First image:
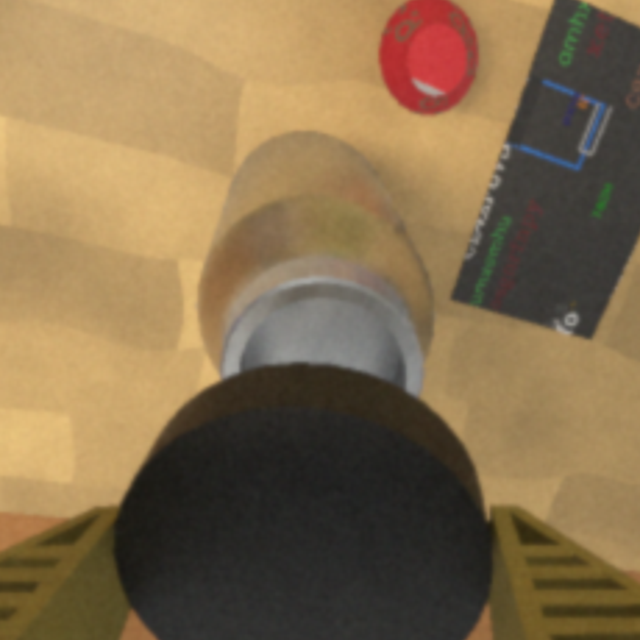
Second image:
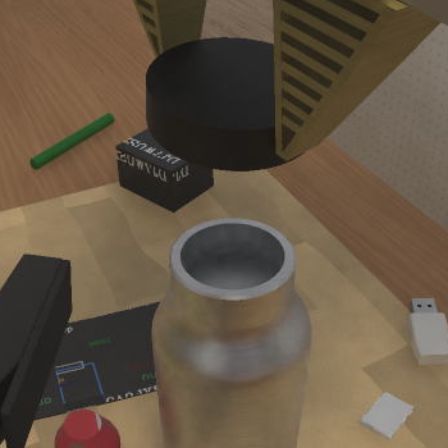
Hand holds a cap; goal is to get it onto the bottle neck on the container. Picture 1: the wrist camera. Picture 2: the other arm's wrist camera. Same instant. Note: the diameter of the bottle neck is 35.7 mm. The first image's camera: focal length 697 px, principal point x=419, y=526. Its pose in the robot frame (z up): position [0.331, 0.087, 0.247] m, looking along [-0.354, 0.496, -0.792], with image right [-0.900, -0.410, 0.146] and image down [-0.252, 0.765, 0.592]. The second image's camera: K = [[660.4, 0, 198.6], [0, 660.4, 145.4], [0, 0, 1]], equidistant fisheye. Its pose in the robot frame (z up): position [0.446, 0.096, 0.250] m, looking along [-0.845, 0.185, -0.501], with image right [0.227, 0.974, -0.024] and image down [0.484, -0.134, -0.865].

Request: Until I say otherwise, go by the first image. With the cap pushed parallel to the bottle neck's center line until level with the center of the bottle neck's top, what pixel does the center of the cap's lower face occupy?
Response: x=309, y=370
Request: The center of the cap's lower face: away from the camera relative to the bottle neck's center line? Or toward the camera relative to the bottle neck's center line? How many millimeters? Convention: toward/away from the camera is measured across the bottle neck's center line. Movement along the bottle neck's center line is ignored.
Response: 2.2 mm toward
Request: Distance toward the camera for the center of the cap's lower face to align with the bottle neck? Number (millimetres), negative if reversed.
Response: -2.2
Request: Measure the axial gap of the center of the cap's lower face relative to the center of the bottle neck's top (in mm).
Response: 44.5
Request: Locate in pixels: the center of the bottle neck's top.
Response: x=324, y=380
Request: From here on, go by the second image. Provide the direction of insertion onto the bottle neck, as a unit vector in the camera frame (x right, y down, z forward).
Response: [0.02, 0.86, 0.50]
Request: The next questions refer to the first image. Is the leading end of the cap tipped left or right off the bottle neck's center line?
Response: right
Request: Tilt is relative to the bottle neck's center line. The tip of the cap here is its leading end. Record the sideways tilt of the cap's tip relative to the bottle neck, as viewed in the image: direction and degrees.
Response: Right, 7°
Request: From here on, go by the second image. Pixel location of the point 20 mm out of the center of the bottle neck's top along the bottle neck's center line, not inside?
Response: x=232, y=195
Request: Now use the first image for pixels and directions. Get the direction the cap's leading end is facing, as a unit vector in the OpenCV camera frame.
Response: [-0.02, -0.58, 0.81]
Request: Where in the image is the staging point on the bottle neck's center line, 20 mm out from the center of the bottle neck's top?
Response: x=329, y=436
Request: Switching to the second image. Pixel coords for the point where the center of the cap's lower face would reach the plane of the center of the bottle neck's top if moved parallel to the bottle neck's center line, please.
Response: x=232, y=262
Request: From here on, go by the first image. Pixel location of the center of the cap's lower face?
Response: x=316, y=520
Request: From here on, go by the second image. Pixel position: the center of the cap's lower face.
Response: x=232, y=118
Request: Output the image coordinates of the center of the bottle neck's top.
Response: x=232, y=254
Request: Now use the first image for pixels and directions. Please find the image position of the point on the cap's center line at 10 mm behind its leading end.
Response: x=308, y=571
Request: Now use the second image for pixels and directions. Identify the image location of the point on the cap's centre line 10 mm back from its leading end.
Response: x=235, y=82
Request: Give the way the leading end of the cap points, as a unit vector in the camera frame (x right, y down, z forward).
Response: [-0.03, 0.80, 0.59]
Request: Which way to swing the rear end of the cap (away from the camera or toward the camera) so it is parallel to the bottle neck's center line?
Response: away
